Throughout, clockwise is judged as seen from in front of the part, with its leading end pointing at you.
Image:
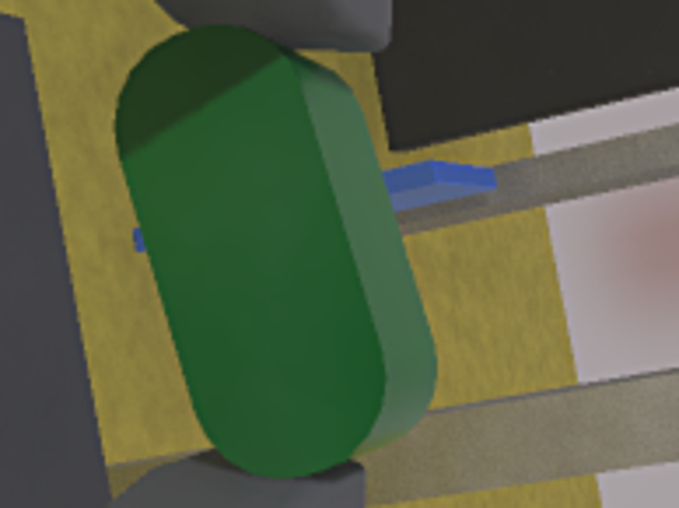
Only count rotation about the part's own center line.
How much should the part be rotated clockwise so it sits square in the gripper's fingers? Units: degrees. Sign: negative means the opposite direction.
-21
